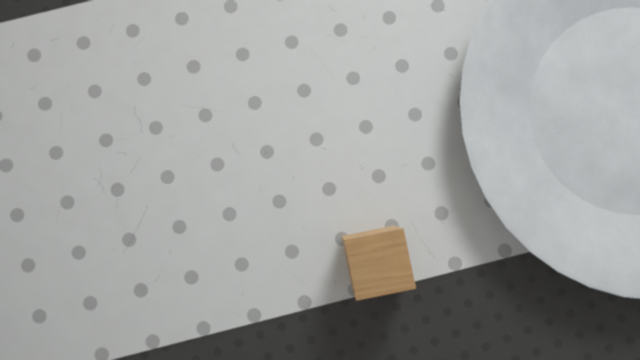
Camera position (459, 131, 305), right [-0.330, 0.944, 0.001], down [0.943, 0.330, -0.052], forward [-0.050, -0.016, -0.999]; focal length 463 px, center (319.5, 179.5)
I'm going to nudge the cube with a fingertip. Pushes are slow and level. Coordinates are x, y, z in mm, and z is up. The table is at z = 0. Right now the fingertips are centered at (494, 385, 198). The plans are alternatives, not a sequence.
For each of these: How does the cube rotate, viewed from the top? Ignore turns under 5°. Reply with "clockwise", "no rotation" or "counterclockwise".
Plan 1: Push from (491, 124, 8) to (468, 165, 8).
clockwise
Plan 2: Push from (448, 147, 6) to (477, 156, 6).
counterclockwise
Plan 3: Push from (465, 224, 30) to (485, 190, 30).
clockwise
